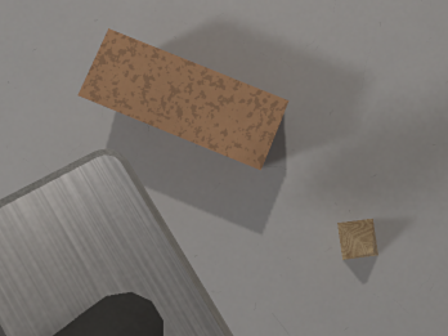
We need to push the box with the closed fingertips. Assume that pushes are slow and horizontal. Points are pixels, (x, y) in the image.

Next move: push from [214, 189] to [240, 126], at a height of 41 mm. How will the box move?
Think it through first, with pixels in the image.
In the image, it goes mostly up.
The center of mass is at [192, 105].
The push's line passes right of the center of mass.
Pushing up, right of the center of mass, turns it counterclockwise.
Answer: It slides, and turns counterclockwise by about 35° (seen from above).
